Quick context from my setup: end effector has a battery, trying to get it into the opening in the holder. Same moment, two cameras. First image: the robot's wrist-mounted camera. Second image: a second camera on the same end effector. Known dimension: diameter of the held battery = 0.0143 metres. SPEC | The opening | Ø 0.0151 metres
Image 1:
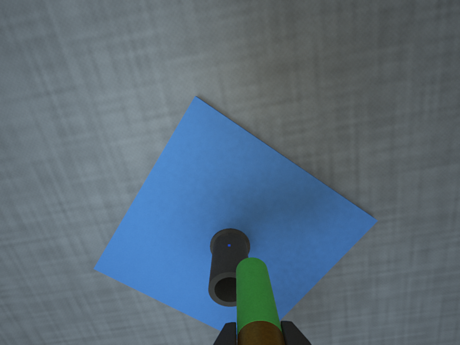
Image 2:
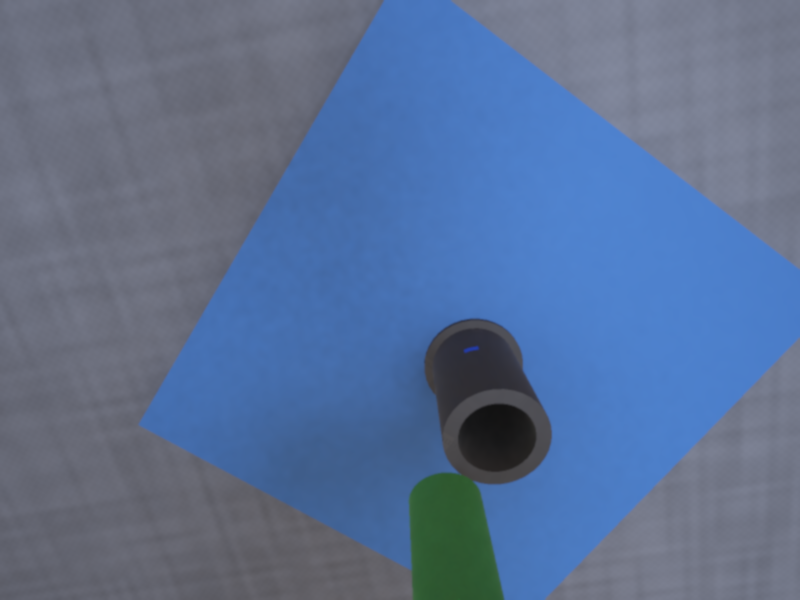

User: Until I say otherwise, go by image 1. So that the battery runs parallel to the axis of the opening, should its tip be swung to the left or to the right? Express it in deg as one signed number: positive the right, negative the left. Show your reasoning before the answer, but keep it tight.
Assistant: Tip at (251, 270)
30 mm back along its center line: (259, 332)
If it were straight, that would be at (260, 339)
The difference has a component of 1.1 px to the left
At about 3.12 px/mm, that's 1.1 / 3.12 = 0.4 mm
Its back end leans asin(0.4 / 30) = 1° that way, so its tip points to the right
Answer: -1

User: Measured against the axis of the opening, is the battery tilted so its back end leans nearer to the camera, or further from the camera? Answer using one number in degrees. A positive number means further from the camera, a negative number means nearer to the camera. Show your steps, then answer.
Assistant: Tip at (251, 270)
30 mm back along its center line: (259, 332)
If it were straight, that would be at (260, 339)
The difference has a component of 6.7 px nearer to the camera
At about 2.27 px/mm, that's 6.7 / 2.27 = 3.0 mm
Its back end leans asin(3.0 / 30) = 6° that way, so its tip points further from the camera
Answer: -6

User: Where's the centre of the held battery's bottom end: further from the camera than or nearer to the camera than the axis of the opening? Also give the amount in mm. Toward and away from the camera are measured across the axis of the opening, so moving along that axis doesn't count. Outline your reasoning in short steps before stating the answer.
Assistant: Image 1: tip at (251, 270), opening at (230, 289)
Image 2: tip at (444, 499), opening at (497, 438)
Let g be the gap along the axis, d the offset away from image 1's camera, and s the offset to the right in image 1
s ≈ 10.6 mm
In image 1 it looks -7.6 mm out along the axis: 0.72 g + 0.69 d - 0.04 s = -7.6
In image 2 it looks 8.2 mm out along the axis: 0.56 g - 0.8 d - 0.22 s = 8.2
Solving: g = 1.6 mm, d = -12.1 mm
Answer: 12.1 mm nearer

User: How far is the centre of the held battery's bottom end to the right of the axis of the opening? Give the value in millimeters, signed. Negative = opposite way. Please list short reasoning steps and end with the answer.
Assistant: Tip at (251, 270), opening at (230, 289)
Gap along the axis ≈ 1.7 mm
Pushed straight in, it lands at (251, 268)
Its miss has a component of 22.6 px to the right
Scale that way ≈ 2.13 px/mm
Offset = 22.6 / 2.13 = 10.6 mm
Answer: +10.6
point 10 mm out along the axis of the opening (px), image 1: (230, 308)
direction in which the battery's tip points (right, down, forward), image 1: [0.02, -0.20, 0.98]
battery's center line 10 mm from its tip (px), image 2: (450, 542)
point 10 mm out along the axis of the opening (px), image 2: (507, 471)
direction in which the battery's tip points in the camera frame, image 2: [-0.02, -0.39, 0.92]
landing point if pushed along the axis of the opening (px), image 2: (444, 493)

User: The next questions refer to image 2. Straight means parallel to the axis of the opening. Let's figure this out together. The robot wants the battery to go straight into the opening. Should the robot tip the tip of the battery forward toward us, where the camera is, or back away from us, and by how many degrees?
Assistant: Back away from us, 6 degrees.

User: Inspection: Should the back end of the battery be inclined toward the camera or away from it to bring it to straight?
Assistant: The back end should be inclined 6° toward the camera.
